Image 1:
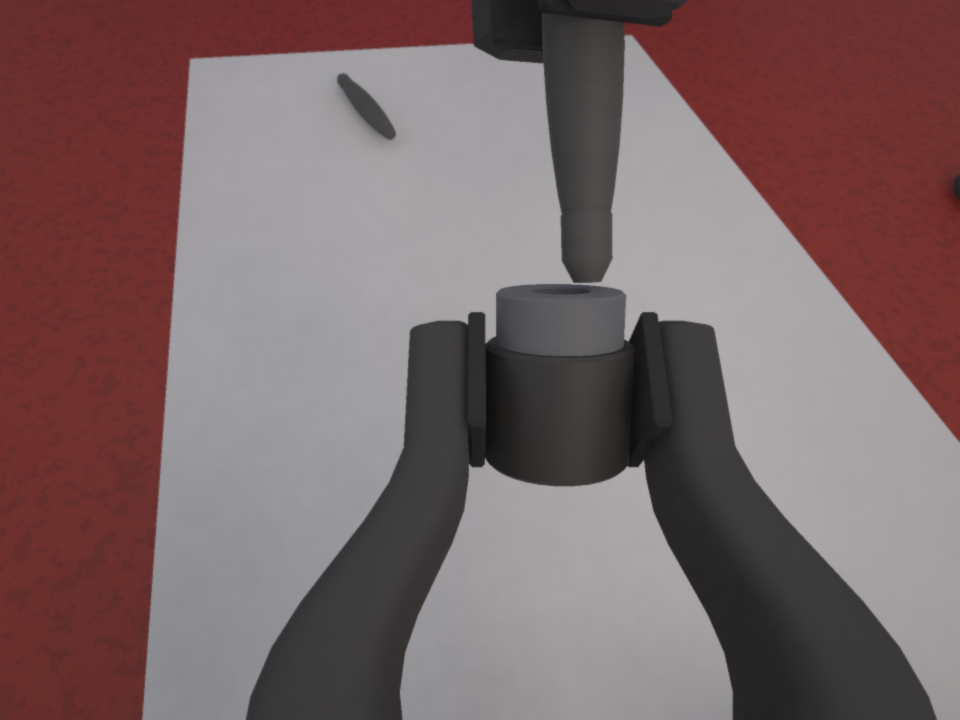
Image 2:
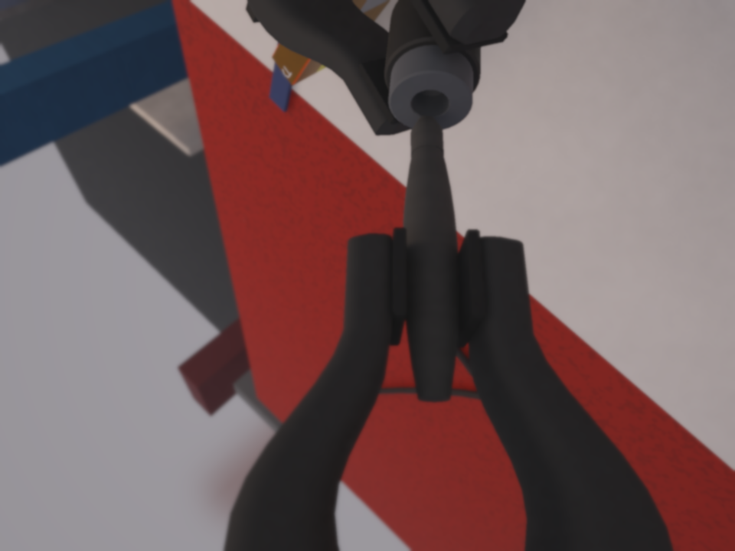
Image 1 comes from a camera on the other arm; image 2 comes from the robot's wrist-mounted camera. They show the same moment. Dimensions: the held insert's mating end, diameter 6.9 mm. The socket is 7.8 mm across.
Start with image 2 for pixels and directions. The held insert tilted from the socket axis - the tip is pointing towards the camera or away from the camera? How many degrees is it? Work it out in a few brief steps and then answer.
If it were straight, the held insert would be seen about 49° from end-on
It's seen about 48° from end-on
Its back end leans 49 - 48 = 1° towards the camera, so its tip points away from the camera
Final answer: away, 1 deg
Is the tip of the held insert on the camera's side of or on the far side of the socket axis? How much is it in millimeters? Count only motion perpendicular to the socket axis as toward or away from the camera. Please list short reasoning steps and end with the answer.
Image 2: tip at (426, 121), socket at (430, 104)
Image 1: tip at (587, 282), socket at (560, 290)
Let g be the gap along the axis, d the offset away from image 2's camera, and s the offset to the right in image 2
s ≈ -0.5 mm
In image 2 it looks 3.5 mm out along the axis: 0.73 g + 0.68 d = 3.5
In image 1 it looks 1.2 mm out along the axis: 0.99 g + 0.07 d + 0.1 s = 1.2
Solving: g = 1.0 mm, d = 4.1 mm
Final answer: far side, 4.1 mm
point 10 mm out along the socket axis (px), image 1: (562, 214)
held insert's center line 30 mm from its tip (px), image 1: (583, 47)
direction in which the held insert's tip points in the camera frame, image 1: [0.04, 0.98, 0.17]
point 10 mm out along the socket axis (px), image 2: (427, 143)
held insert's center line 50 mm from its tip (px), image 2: (432, 348)
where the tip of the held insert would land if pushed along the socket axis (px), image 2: (426, 117)
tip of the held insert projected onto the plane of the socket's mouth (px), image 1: (587, 289)
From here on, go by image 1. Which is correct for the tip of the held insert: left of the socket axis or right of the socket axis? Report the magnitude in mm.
right, 3.6 mm
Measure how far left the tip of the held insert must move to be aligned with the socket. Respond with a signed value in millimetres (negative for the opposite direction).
+3.6
